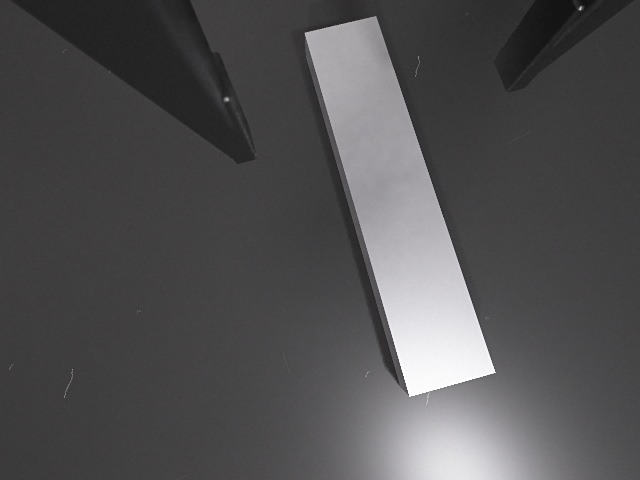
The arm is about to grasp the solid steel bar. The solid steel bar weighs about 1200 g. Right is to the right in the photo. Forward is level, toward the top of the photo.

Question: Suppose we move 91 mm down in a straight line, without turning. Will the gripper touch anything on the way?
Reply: Yes.
